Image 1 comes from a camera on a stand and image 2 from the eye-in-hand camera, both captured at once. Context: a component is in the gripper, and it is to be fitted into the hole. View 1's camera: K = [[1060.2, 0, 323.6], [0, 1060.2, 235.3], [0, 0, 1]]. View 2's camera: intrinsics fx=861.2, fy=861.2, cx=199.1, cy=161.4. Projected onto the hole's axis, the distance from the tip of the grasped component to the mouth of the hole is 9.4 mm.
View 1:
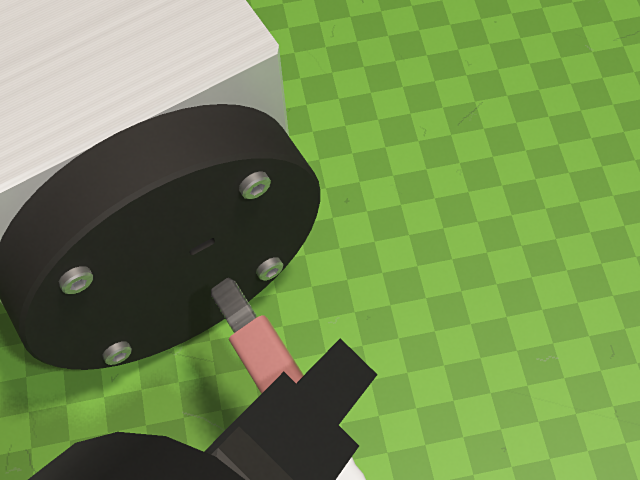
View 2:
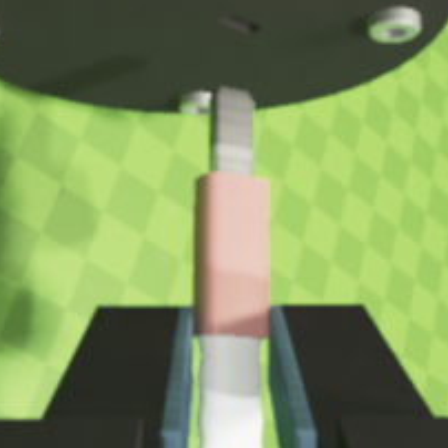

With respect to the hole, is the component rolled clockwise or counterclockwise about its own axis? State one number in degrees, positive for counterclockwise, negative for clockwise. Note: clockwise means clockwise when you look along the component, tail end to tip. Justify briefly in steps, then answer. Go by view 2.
Across its tip, its midline runs from (215, 88) to (246, 94)
Matched to the hole, that would run from (218, 87) to (244, 96)
So it's rolled about 15° counterclockwise
Answer: 15
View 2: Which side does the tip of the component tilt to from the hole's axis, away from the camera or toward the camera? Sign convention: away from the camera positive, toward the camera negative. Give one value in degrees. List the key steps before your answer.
If it were straight, the component would be seen about 68° from end-on
It's seen about 68° from end-on
Its tail end leans 68 - 68 = 0°
Answer: 0
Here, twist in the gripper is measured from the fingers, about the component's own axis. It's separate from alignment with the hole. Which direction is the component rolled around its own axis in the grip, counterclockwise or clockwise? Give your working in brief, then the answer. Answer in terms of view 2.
Across its tip, its midline runs from (215, 88) to (246, 94)
Square in the fingers, that would run from (213, 91) to (249, 92)
So it's rolled about 27° clockwise
Answer: clockwise
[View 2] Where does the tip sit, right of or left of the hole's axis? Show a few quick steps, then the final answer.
Tip at (231, 91), hole at (240, 24)
Gap along the axis ≈ 9.4 mm
Pushed straight in, it lands at (231, 24)
Its miss has a component of 8.6 px left
Scale that way ≈ 7.67 px/mm
Offset = 8.6 / 7.67 = 1.1 mm
Answer: left
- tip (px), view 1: (220, 284)
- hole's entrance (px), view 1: (202, 246)
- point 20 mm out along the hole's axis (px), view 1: (248, 321)
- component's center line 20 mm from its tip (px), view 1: (268, 362)
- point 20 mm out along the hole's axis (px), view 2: (240, 171)
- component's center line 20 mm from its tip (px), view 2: (230, 246)
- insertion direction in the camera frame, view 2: [0.01, -0.96, 0.29]
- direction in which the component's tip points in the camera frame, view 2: [0.01, -0.96, 0.29]
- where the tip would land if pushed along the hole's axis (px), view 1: (199, 250)
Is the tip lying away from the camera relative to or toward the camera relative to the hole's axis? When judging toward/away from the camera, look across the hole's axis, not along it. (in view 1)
away
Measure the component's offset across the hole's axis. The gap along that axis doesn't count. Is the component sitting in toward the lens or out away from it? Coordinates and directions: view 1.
out
